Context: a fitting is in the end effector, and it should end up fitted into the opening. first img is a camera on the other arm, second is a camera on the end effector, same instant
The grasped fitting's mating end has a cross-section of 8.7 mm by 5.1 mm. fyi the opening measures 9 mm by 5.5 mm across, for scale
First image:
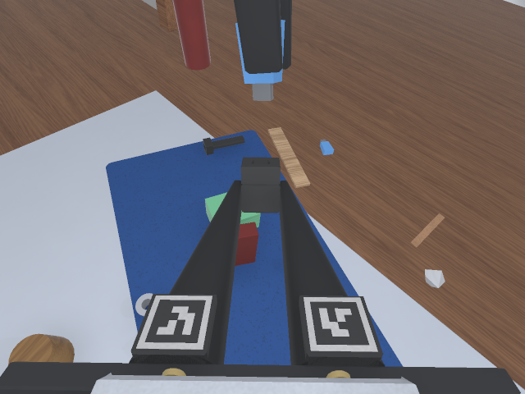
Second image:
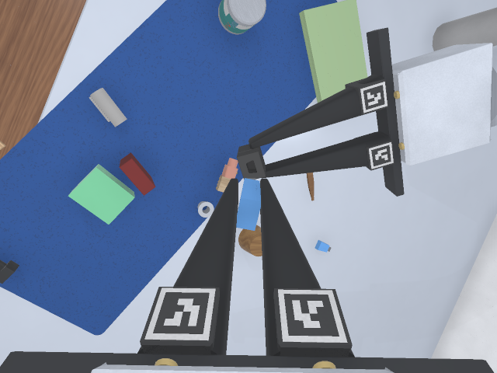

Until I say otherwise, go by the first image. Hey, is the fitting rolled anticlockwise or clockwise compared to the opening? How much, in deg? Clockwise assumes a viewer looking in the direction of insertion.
clockwise, 27°
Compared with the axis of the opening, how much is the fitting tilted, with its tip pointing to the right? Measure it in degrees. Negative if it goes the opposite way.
4
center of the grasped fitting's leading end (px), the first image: (264, 99)
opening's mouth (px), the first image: (260, 162)
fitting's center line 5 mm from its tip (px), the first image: (263, 87)
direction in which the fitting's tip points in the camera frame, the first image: [0.06, 0.92, 0.40]
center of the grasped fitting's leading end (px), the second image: (250, 184)
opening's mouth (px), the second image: (251, 167)
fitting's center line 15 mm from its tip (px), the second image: (249, 198)
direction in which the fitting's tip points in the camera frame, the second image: [0.04, -0.47, 0.88]
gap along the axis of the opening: 28.6 mm
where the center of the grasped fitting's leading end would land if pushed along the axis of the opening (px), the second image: (251, 165)
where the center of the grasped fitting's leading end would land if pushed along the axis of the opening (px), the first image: (263, 162)
